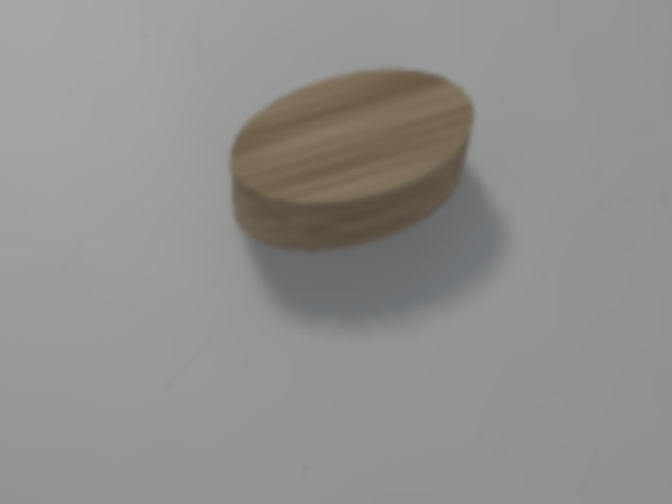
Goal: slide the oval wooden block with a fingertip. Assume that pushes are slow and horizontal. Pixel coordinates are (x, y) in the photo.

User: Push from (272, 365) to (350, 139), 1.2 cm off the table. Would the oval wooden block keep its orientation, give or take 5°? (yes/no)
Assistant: no
